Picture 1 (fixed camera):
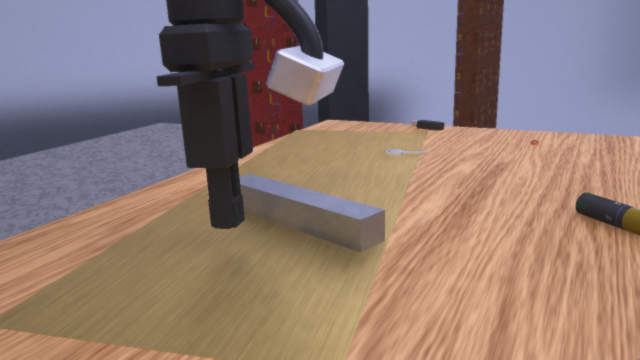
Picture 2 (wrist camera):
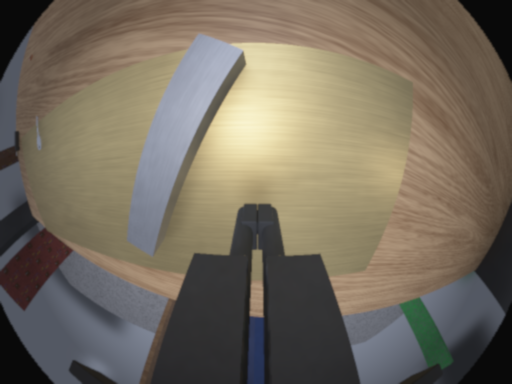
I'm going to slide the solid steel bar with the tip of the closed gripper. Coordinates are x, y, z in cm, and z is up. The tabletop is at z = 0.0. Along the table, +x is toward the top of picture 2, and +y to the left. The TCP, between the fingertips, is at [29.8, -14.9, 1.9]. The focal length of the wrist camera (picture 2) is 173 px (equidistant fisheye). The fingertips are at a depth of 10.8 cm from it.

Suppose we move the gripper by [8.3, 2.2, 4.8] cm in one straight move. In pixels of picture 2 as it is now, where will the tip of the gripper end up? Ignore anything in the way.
[176, 40]

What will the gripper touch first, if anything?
Nothing

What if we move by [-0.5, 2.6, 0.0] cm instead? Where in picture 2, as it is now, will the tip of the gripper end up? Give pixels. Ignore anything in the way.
[217, 223]

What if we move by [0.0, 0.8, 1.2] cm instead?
[243, 228]

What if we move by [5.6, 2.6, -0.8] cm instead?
[212, 125]

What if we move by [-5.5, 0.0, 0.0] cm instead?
[257, 273]

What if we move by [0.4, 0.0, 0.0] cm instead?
[257, 210]
